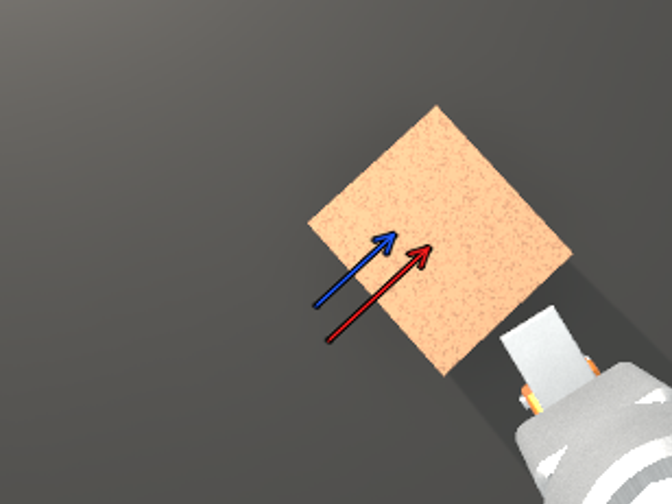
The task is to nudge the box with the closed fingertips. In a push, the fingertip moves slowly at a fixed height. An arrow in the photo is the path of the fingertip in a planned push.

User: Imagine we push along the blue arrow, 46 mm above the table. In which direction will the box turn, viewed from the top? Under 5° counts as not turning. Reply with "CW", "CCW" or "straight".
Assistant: CW
